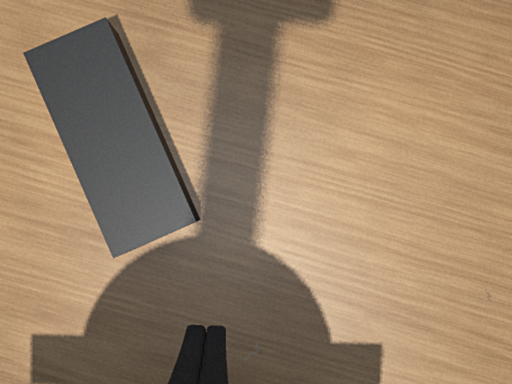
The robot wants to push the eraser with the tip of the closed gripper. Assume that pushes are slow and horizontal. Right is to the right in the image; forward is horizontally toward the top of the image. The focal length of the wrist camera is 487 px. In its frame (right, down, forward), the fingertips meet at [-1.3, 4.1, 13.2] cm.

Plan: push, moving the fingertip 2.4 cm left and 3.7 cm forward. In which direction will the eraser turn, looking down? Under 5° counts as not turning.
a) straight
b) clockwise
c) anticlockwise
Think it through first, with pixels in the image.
The push goes from [206, 344] to [120, 207].
In the image, it goes mostly up.
The center of mass is at [116, 140].
The push's line passes left of the center of mass.
Pushing up, left of the center of mass, turns it clockwise.
Answer: b
